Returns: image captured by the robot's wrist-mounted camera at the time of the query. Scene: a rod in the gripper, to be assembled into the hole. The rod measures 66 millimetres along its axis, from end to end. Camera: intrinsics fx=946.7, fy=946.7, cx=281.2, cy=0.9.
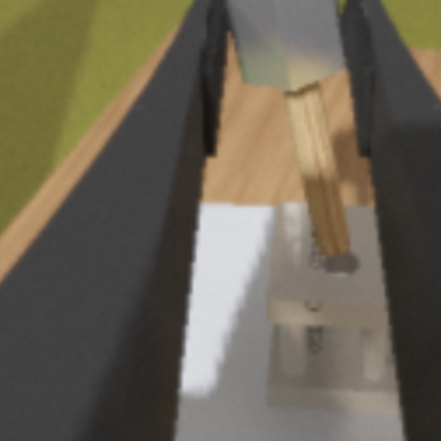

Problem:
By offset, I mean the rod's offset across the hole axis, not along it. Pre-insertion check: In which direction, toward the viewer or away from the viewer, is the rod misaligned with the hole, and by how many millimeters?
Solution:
Toward the viewer, 2.6 mm

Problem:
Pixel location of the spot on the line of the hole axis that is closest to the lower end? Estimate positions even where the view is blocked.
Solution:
(341, 240)

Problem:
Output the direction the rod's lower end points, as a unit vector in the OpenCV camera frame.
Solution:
[0.19, 0.90, 0.41]

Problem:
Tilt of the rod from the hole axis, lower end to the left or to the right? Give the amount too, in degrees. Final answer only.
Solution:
Right, 11 degrees

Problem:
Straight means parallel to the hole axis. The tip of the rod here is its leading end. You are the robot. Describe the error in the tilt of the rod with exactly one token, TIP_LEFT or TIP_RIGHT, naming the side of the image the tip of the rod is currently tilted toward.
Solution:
TIP_RIGHT

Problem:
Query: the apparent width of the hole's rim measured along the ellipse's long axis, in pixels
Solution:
37 px

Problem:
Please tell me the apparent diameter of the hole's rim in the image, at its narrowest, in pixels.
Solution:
24 px

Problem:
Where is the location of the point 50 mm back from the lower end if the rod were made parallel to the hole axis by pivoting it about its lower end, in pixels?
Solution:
(340, 26)

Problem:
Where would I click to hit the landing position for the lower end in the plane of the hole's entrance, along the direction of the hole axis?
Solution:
(333, 270)

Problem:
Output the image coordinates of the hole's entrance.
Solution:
(341, 262)

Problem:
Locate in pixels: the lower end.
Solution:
(334, 247)

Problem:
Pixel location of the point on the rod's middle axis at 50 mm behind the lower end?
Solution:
(289, 31)
